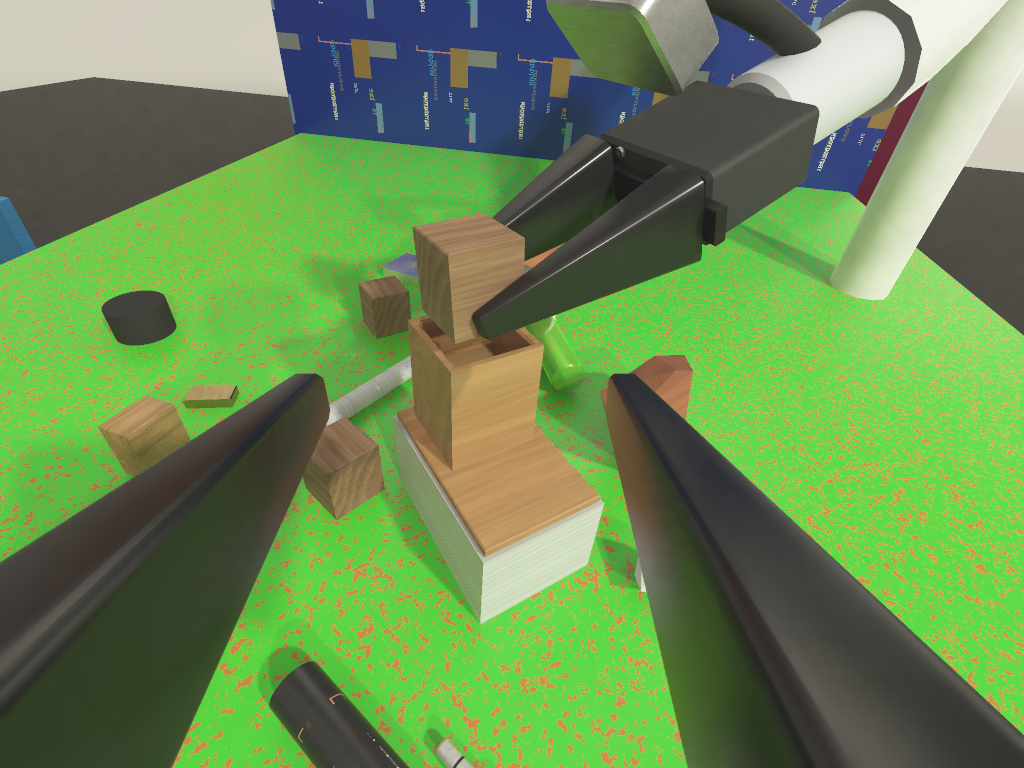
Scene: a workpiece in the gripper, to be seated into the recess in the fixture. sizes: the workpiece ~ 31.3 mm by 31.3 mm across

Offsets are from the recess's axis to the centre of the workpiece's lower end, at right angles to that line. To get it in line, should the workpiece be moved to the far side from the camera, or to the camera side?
To the far side from the camera, 4.9 mm.

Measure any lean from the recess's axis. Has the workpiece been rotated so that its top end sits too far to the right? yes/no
no

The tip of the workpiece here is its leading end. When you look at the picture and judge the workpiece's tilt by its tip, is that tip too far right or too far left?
The tip is too far right.

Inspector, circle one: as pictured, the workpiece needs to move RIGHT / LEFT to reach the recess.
Right
